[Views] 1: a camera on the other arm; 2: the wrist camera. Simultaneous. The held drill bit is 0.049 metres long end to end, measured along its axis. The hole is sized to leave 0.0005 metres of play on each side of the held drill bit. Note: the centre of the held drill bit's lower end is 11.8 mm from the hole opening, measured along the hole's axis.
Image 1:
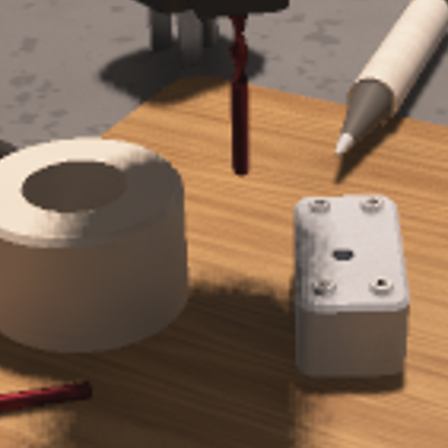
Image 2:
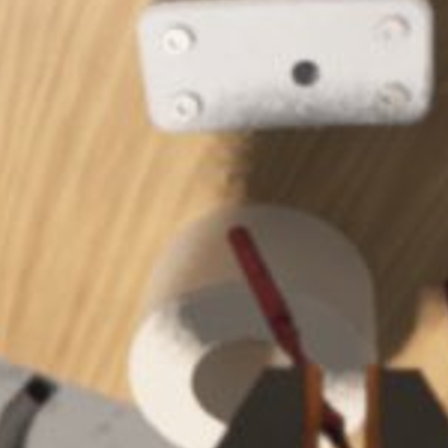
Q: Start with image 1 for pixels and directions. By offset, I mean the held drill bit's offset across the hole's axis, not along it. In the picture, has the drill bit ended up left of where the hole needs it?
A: Yes
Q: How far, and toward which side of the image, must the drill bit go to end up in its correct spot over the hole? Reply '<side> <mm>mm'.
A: right 18.5mm
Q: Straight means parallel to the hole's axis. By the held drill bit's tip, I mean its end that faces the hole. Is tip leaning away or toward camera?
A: away
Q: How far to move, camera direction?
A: 9.6 mm toward the camera.
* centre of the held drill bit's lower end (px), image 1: [241, 170]
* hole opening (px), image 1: [343, 254]
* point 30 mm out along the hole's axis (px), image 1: [348, 96]
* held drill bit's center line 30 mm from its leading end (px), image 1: [238, 39]
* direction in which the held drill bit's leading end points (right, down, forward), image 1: [0.03, 0.46, 0.89]
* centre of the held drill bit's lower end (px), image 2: [236, 234]
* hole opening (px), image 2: [305, 73]
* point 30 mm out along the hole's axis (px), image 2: [294, 179]
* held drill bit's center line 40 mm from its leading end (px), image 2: [333, 424]
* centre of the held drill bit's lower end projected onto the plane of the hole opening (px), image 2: [244, 191]
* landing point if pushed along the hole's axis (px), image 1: [242, 228]
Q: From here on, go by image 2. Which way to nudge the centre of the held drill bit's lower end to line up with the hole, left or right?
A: right
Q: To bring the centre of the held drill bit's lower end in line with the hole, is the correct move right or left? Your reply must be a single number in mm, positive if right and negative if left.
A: 5.9
